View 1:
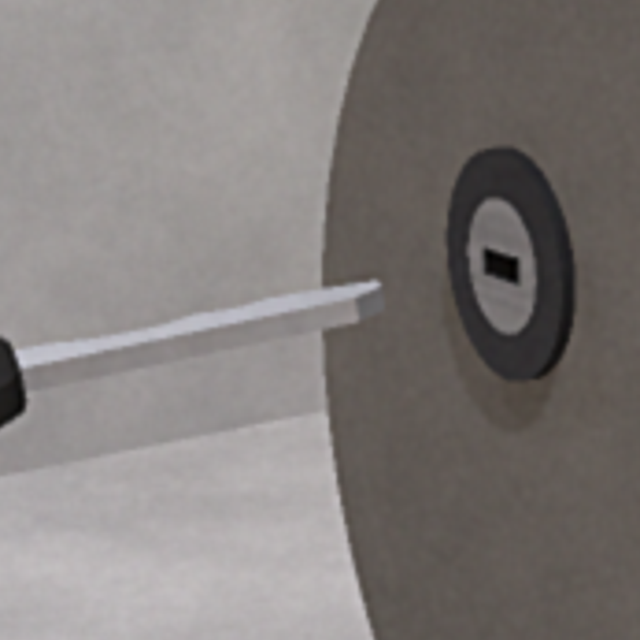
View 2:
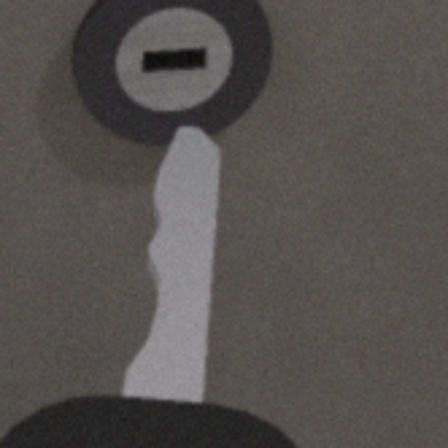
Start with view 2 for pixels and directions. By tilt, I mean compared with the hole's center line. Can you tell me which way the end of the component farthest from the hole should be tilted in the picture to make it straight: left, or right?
Right
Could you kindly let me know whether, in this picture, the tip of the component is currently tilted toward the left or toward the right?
The tip is tilted toward the right.
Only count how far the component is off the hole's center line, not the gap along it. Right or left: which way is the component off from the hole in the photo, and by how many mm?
Left, 0.7 mm
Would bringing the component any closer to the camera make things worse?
No
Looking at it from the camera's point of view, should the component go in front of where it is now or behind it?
front
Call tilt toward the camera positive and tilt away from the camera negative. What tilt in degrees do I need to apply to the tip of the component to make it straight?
-2.4°
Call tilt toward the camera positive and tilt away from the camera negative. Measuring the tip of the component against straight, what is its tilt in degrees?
+2.4°
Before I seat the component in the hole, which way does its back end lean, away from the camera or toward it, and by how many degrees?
Away from the camera, by 2.4 degrees.
